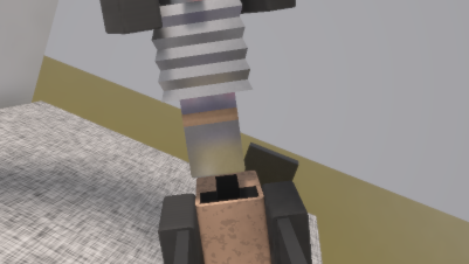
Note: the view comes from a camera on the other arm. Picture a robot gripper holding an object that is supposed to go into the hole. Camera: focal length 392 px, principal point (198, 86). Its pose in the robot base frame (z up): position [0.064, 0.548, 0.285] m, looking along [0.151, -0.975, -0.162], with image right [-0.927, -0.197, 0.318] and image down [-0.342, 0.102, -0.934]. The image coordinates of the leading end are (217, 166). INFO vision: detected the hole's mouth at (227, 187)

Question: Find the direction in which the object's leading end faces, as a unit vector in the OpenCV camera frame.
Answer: [0.14, 0.98, 0.13]

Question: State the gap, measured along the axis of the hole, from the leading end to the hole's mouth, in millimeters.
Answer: 8.5 mm

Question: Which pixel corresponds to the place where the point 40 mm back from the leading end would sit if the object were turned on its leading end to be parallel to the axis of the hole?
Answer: (199, 36)

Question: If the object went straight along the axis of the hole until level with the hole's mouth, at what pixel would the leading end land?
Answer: (221, 191)

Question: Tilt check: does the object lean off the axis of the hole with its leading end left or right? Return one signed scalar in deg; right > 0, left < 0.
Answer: 0

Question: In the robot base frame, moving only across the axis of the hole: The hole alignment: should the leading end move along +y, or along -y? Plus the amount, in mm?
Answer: -y, 3.1 mm

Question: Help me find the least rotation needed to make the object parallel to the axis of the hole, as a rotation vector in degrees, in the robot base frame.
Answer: [-3, -1, 2]

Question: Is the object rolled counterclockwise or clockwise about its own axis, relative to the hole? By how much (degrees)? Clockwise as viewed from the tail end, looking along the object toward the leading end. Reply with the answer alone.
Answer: 0°

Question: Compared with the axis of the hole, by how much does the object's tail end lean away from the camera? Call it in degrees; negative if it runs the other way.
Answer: +4

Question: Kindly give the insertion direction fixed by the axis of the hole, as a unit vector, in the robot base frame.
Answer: [-0.43, -0.12, -0.89]

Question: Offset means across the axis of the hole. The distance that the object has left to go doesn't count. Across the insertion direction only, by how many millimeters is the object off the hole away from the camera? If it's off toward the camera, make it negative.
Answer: -2.8 mm

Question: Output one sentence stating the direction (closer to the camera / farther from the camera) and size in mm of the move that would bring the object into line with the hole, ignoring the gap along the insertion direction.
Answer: Move it 2.8 mm farther from the camera.

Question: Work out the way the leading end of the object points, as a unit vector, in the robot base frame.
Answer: [-0.45, -0.05, -0.89]
